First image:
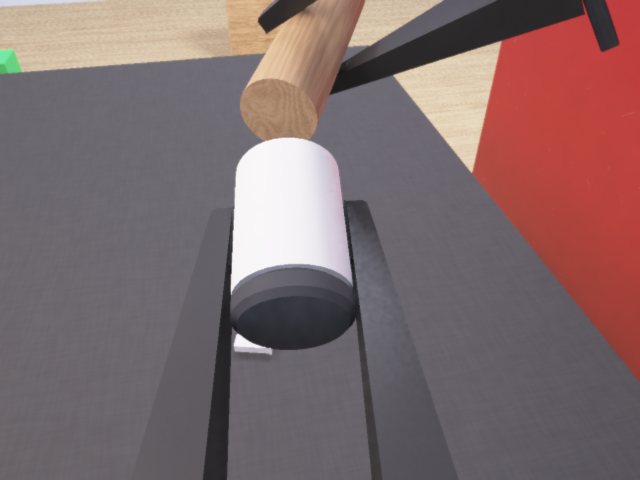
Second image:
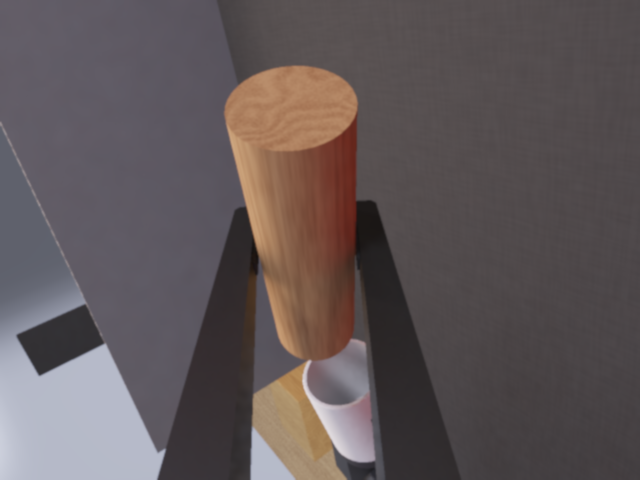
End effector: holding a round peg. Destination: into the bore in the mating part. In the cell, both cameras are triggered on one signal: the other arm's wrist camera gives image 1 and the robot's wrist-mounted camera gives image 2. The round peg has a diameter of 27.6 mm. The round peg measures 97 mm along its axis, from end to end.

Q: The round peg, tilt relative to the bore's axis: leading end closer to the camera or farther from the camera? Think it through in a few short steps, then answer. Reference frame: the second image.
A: Leading end at (315,324)
50 mm back along its center line: (306,240)
If it were straight, that would be at (268,220)
The difference has a component of 27.3 px closer to the camera
At about 2.1 px/mm, that's 27.3 / 2.1 = 13.0 mm
Its tail end leans asin(13.0 / 50) = 15° that way, so its leading end points farther from the camera
Answer: farther
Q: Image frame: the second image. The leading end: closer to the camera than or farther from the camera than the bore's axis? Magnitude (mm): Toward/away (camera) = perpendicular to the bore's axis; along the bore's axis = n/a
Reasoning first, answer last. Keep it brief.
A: The second image: leading end at (315,324), bore at (341,371)
The first image: leading end at (278,114), bore at (287,175)
Let g be the gap along the axis, d the offset away from the second image's camera, and s the offset to the right in the second image
s ≈ -1.6 mm
In the second image it looks 18.5 mm out along the axis: 0.59 g + 0.81 d + 0.01 s = 18.5
In the first image it looks 21.0 mm out along the axis: 0.71 g - 0.23 d - 0.66 s = 21.0
Solving: g = 28.7 mm, d = 1.9 mm
Answer: farther, 1.9 mm
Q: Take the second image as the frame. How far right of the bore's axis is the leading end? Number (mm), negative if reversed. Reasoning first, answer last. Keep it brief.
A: Leading end at (315,324), bore at (341,371)
Gap along the axis ≈ 28.7 mm
Pushed straight in, it lands at (336,369)
Its miss has a component of 4.0 px left
Scale that way ≈ 2.56 px/mm
Offset = 4.0 / 2.56 = 1.6 mm
Answer: -1.6
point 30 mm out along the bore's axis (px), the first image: (285,113)
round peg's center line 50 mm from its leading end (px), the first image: (312,43)
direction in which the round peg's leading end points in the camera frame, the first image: [-0.23, 0.73, -0.64]
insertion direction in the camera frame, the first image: [0.07, 0.79, -0.61]
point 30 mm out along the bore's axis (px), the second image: (320,324)
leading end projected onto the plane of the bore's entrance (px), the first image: (279,174)
